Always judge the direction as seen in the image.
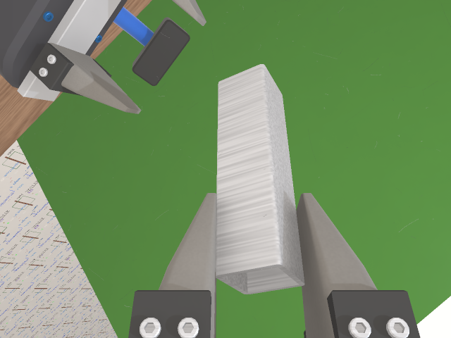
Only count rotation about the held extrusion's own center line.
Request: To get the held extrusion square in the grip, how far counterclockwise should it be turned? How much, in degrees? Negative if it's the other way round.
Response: -28.9

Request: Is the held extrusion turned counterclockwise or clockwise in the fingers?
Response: counterclockwise
